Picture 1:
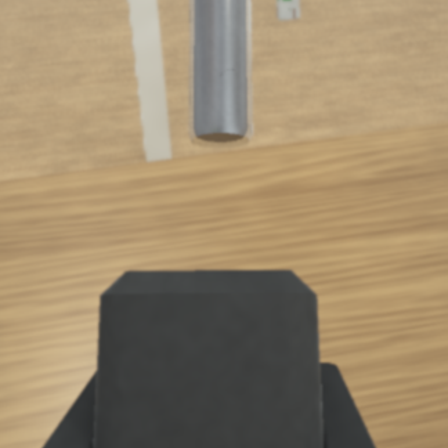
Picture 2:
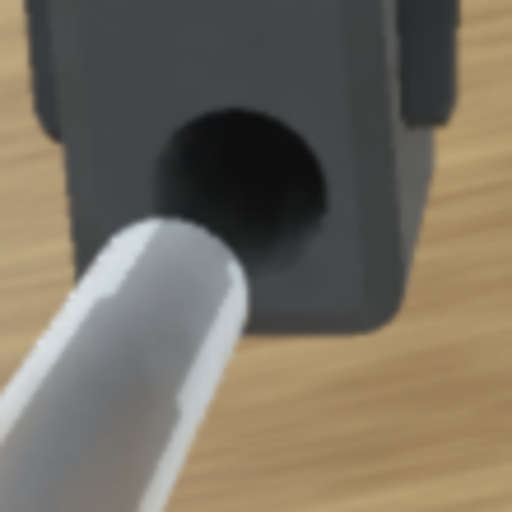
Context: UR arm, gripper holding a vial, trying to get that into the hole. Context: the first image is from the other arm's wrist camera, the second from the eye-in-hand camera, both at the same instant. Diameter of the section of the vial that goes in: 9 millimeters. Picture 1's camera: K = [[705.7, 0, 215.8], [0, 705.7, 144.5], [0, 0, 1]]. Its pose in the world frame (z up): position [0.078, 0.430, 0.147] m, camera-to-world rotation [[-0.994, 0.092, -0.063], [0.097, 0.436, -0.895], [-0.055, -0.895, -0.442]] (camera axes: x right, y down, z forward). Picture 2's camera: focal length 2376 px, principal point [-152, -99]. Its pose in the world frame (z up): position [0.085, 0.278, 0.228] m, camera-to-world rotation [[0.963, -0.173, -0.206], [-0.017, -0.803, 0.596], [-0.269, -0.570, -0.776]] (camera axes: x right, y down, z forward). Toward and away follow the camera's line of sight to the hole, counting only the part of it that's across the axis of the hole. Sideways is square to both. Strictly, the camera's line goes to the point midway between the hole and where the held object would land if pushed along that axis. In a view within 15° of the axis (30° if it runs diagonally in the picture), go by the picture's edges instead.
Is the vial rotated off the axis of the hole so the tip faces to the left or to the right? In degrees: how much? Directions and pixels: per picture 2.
0 degrees
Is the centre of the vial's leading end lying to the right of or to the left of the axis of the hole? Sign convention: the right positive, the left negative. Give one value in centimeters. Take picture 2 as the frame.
-0.07
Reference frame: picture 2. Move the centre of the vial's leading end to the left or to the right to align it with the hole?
right
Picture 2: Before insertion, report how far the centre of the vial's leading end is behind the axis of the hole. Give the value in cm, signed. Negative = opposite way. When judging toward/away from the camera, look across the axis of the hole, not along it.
0.13
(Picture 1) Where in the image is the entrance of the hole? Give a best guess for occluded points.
[210, 286]
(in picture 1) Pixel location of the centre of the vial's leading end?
[220, 141]
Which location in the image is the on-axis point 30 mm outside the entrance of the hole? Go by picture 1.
[210, 72]
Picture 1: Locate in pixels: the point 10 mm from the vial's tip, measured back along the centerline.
[220, 74]
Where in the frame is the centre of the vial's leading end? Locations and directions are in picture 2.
[171, 292]
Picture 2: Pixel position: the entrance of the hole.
[238, 194]
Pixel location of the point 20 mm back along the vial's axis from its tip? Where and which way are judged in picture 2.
[107, 405]
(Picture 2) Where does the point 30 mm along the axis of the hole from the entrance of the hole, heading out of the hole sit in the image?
[164, 330]
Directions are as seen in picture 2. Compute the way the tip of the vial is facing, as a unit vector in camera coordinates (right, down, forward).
[0.29, -0.12, 0.95]
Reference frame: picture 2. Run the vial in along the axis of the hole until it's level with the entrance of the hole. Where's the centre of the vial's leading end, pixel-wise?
[219, 206]
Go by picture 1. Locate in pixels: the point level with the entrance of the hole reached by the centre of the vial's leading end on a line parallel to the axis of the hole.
[221, 287]
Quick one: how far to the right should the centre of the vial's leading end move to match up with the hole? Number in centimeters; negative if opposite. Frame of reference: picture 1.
-0.13
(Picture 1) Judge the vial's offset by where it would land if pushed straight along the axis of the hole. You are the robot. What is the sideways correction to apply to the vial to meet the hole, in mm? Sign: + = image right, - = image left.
-1.3 mm
